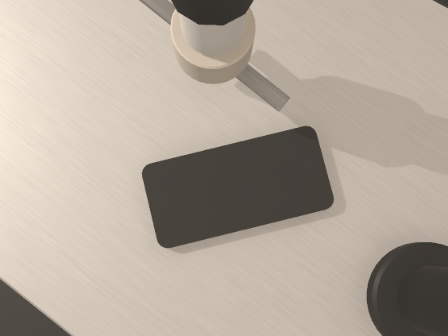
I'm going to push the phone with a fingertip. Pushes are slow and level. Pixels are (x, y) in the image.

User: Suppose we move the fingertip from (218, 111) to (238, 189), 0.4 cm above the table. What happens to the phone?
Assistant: It slides along with almost no turn.
